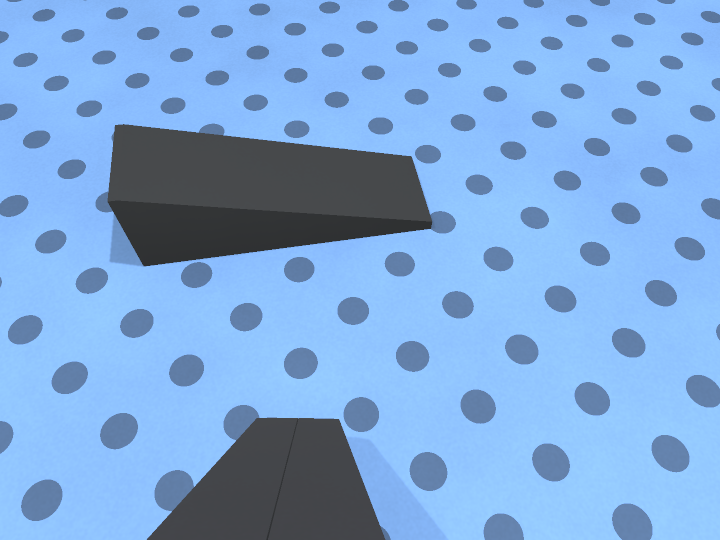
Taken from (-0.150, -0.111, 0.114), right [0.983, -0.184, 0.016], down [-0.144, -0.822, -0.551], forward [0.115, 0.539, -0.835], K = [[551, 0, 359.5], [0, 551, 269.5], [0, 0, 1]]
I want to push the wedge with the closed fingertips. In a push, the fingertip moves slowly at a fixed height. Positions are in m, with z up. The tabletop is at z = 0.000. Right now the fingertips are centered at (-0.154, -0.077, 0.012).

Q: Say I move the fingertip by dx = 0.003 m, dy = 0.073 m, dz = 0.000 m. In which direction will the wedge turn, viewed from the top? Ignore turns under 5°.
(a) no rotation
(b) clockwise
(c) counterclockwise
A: c

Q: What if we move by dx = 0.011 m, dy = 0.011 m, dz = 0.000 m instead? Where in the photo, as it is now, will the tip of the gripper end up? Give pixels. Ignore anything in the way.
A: (345, 362)
